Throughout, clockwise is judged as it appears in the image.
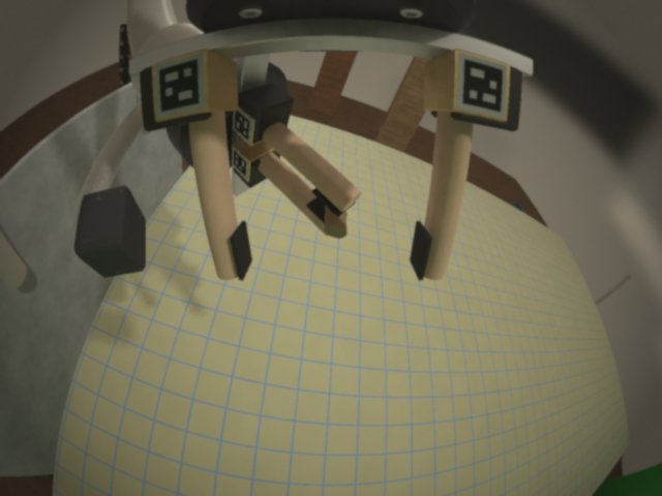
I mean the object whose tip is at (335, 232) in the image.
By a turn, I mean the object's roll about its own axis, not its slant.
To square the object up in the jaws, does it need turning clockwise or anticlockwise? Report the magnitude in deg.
Anticlockwise, 10 degrees
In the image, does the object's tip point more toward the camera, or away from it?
Toward
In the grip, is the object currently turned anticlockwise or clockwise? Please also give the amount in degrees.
Clockwise, 10 degrees
